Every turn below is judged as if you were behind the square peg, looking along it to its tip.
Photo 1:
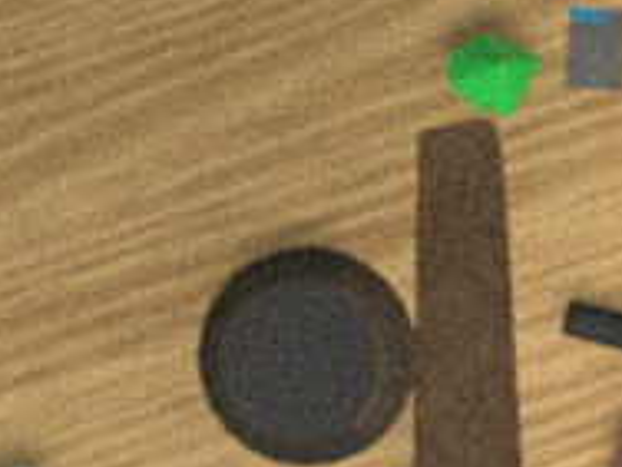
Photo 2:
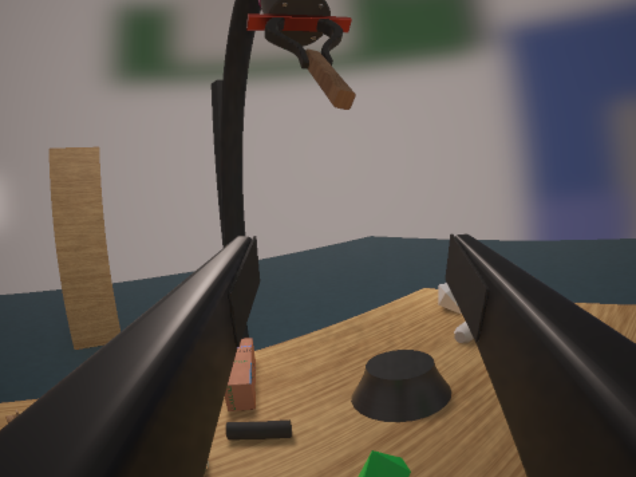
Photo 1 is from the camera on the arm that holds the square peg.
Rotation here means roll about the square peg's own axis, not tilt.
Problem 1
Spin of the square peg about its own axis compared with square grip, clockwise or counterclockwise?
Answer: counterclockwise

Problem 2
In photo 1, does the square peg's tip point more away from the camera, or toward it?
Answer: away
